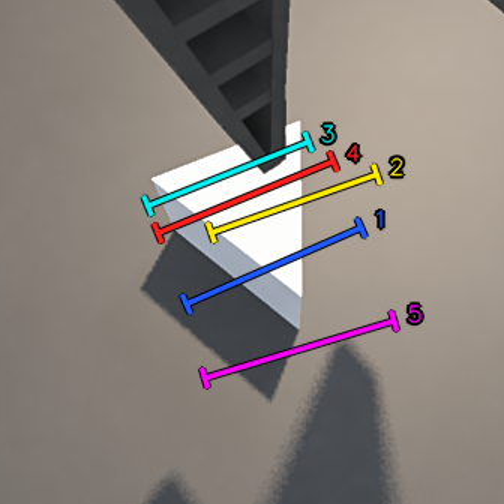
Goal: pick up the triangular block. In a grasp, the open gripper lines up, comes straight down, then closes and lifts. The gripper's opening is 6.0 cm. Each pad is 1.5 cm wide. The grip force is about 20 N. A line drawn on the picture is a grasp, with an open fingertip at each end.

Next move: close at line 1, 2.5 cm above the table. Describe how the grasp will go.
It's held firmly, and lifts cleanly.
